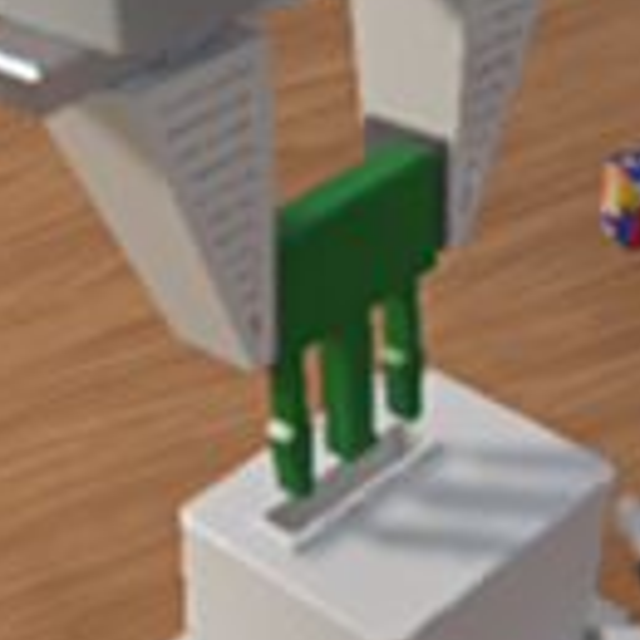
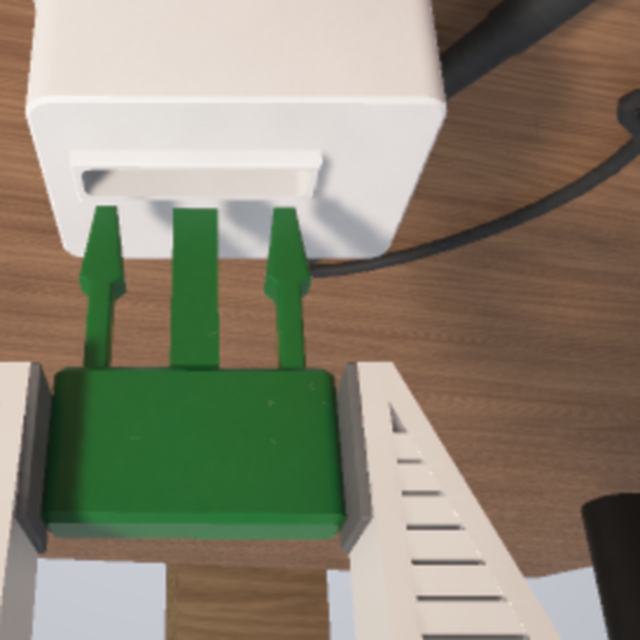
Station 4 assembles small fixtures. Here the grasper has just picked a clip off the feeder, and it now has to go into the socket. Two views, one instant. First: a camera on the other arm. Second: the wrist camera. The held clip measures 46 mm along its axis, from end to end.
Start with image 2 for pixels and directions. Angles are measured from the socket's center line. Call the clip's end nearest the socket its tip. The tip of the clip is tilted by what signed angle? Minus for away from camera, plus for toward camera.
-5.1°

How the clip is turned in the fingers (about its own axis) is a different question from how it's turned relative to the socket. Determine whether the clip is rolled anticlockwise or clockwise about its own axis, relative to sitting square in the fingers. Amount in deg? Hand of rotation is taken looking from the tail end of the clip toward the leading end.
0.0 deg

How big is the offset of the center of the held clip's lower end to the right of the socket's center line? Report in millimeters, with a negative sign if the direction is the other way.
0.0
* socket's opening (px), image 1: (348, 476)
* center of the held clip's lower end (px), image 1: (351, 450)
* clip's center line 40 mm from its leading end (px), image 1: (338, 225)
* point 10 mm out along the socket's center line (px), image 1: (350, 427)
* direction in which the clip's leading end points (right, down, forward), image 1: [0.09, 0.80, 0.60]
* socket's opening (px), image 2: (195, 183)
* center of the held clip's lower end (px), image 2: (195, 217)
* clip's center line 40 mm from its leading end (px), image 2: (193, 482)
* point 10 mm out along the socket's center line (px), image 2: (195, 242)
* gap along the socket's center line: 5.5 mm
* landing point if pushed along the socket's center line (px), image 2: (195, 185)
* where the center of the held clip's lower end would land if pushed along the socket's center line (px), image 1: (350, 477)

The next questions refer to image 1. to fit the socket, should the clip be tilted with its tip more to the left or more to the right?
left

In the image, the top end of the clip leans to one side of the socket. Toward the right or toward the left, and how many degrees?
Toward the left, 4.1°
